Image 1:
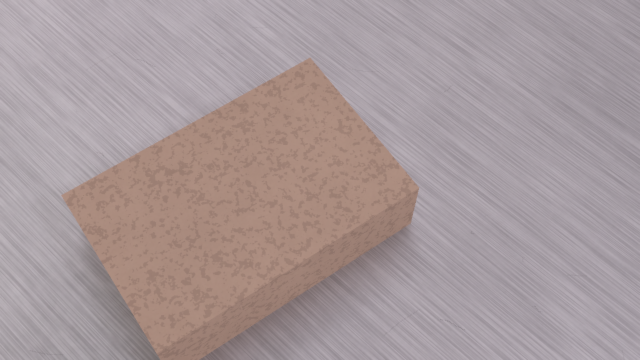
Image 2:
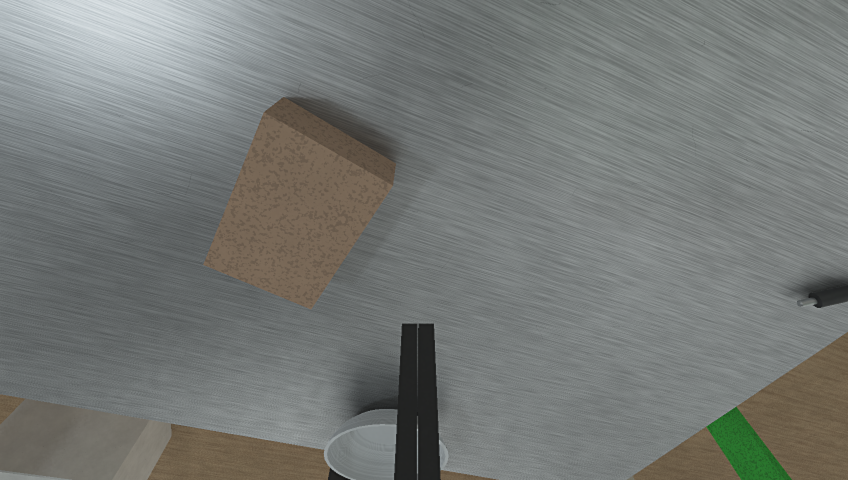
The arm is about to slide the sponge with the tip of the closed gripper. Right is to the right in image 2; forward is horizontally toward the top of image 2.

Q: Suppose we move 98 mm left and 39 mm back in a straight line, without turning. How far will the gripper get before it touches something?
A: All the way
